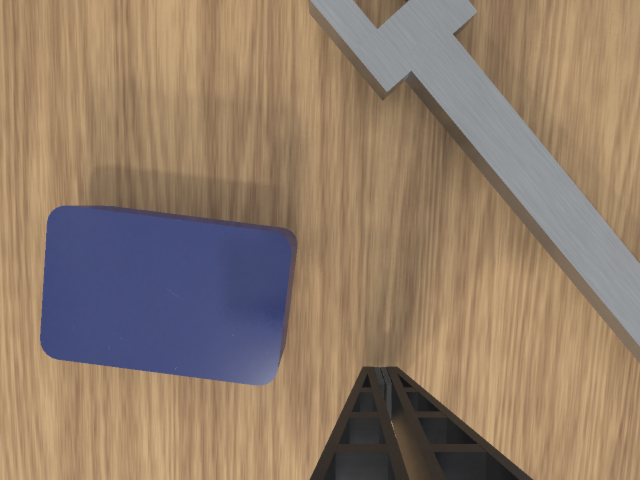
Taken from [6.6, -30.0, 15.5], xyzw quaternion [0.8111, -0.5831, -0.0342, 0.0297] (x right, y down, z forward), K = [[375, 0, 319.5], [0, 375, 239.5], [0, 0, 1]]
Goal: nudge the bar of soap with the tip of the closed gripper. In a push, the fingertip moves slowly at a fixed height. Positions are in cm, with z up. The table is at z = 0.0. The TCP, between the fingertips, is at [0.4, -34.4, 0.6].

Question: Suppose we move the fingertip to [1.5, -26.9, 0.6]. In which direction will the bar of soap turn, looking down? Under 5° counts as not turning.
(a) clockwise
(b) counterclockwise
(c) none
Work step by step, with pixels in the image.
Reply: The push goes from [379, 383] to [213, 300].
In the image, it goes mostly left.
The center of mass is at [177, 289]. Projected to the push's height, it's at [184, 285].
The push's line passes through the center of mass.
Pushing left, through the center of mass, slides it with almost no turn.
Answer: c

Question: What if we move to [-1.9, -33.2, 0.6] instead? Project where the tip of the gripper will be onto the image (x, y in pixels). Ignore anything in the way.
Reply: [335, 425]
